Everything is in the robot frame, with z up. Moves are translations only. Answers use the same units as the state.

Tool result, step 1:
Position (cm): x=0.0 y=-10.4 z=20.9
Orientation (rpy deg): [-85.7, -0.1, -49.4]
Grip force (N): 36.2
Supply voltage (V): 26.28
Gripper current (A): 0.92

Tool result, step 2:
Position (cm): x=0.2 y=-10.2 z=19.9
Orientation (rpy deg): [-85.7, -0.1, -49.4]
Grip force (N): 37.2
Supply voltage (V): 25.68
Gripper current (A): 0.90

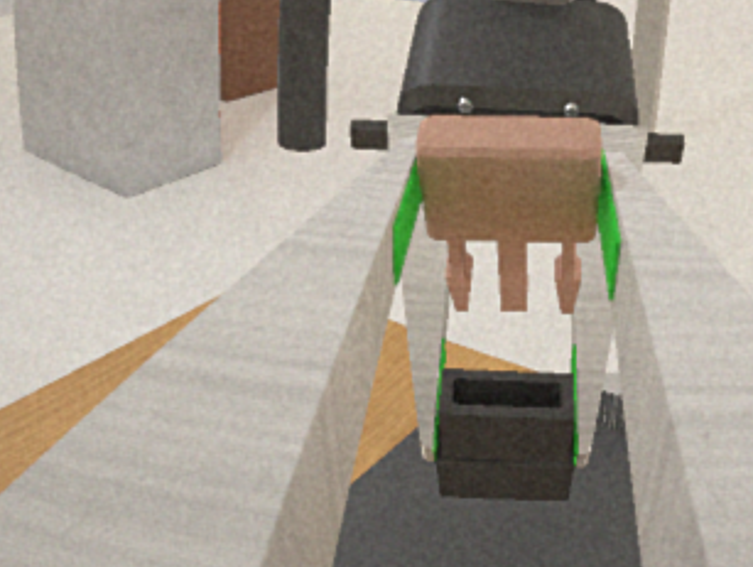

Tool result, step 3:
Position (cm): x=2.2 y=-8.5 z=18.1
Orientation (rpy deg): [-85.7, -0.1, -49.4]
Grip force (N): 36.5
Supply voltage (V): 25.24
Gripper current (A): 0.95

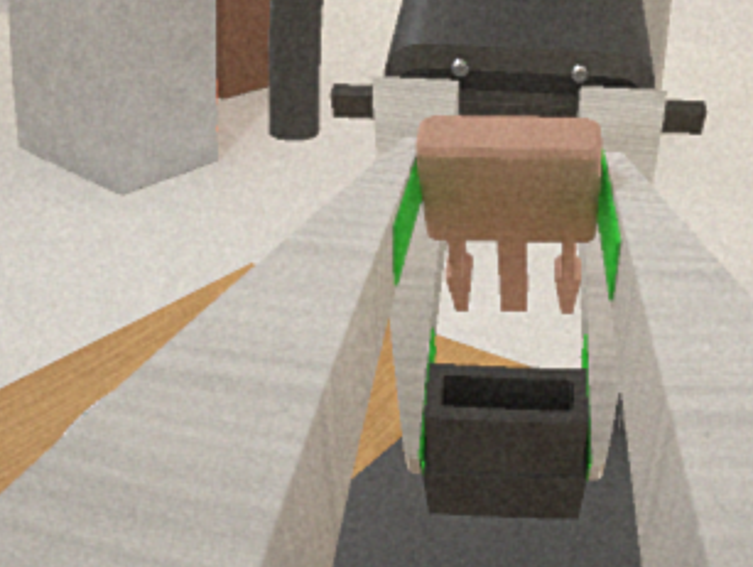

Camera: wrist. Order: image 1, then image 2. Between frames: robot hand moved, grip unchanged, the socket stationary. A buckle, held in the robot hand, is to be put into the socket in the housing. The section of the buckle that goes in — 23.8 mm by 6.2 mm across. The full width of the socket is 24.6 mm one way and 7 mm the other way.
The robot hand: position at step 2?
x=0.2 y=-10.2 z=19.9

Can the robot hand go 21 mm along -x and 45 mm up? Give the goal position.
x=0.1 y=-8.5 z=22.6
